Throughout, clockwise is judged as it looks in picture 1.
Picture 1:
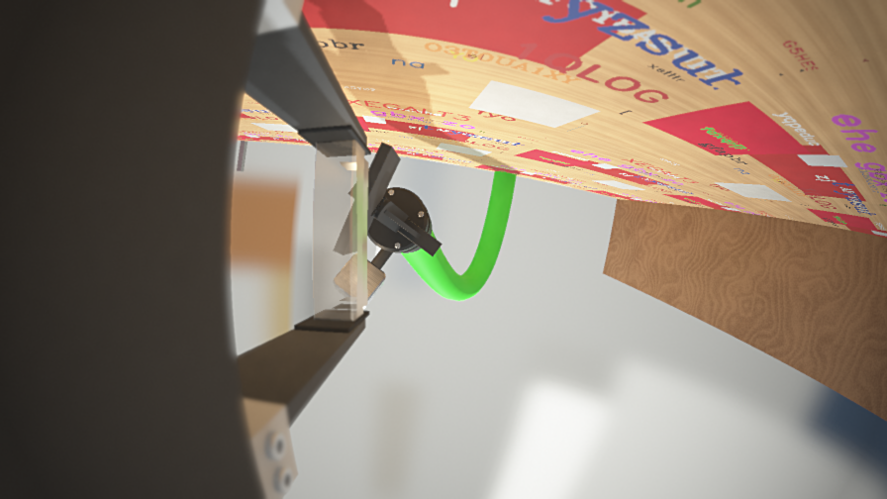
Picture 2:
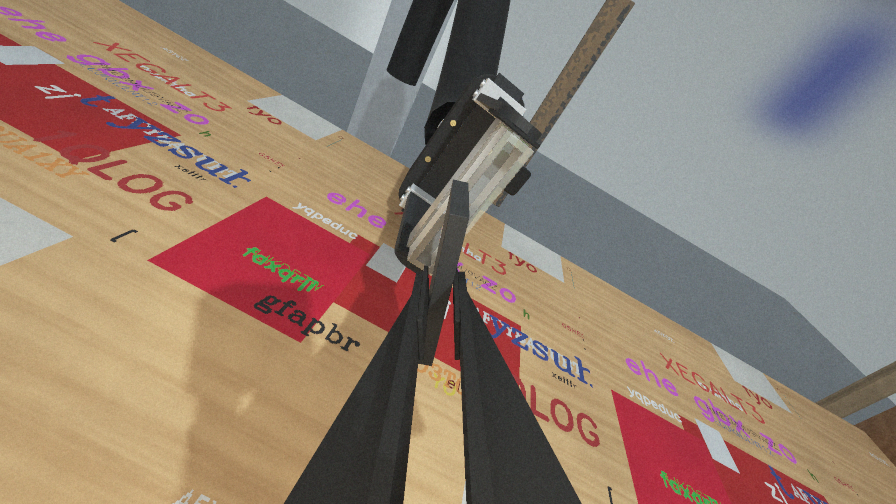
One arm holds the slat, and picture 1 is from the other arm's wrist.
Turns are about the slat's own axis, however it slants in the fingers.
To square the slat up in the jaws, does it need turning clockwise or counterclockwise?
clockwise
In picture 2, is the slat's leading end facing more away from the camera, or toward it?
away
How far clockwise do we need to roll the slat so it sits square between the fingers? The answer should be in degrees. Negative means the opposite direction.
12
